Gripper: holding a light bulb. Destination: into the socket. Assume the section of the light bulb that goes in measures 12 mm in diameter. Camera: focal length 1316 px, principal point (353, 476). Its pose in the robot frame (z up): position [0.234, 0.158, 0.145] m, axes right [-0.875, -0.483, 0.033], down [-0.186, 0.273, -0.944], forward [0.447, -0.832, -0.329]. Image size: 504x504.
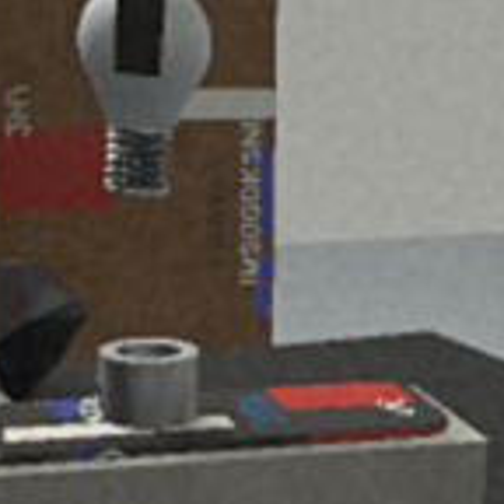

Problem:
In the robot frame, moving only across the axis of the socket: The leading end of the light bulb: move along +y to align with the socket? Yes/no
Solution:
Yes
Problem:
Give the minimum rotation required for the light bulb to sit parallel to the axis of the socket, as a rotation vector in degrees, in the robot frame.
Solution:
[-3, 3, 0]
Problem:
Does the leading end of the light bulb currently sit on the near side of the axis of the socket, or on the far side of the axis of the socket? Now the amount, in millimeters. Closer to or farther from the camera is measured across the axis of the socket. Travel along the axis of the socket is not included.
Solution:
Can't tell exactly from this view: somewhere between 1.0 mm to the far side and 13.0 mm to the far side. A closer look or another angle would help.
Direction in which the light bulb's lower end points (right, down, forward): [-0.11, 0.94, 0.31]
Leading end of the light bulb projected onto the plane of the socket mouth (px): (139, 346)
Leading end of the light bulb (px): (136, 191)
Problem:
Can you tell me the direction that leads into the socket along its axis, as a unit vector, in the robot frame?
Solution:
[0.00, 0.00, -1.00]
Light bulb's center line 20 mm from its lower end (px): (143, 78)
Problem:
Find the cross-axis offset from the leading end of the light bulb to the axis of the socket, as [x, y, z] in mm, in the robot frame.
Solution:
[-3.4, 1.6, 0.0]
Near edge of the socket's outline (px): (149, 358)
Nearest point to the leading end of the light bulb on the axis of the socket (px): (146, 193)
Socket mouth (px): (149, 350)
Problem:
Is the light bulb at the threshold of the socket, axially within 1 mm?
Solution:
No
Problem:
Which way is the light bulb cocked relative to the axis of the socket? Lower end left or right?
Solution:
Left
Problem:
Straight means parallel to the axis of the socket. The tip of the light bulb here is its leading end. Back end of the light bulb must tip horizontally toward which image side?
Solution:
Left
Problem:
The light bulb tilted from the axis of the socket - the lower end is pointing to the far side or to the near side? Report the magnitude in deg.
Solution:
0 degrees
